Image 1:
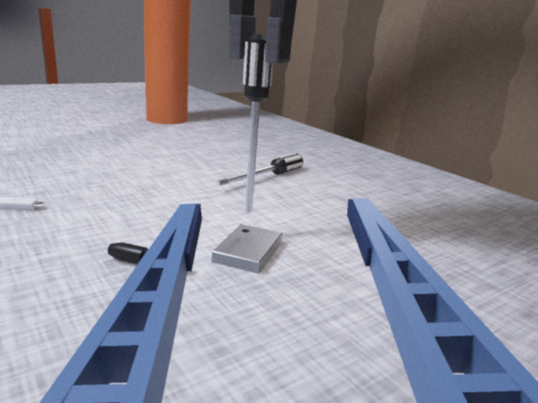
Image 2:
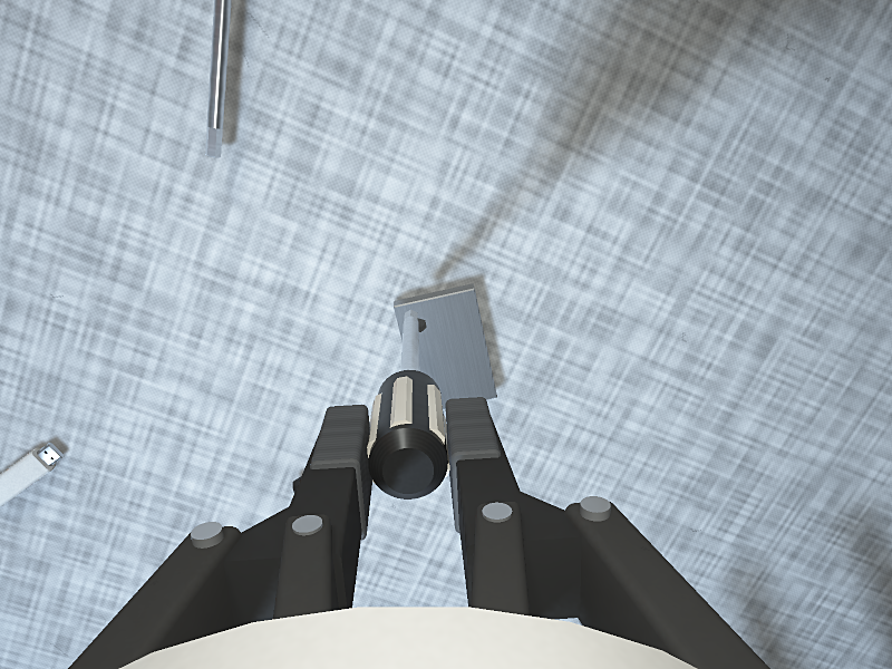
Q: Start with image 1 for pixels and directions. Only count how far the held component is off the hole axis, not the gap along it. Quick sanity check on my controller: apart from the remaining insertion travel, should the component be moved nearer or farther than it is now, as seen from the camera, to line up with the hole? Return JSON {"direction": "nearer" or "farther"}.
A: {"direction": "nearer"}
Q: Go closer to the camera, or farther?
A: Closer.
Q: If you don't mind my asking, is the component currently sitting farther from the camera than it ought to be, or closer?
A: farther
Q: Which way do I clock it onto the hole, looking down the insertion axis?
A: Counterclockwise
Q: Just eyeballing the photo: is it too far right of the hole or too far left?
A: It's too far right.
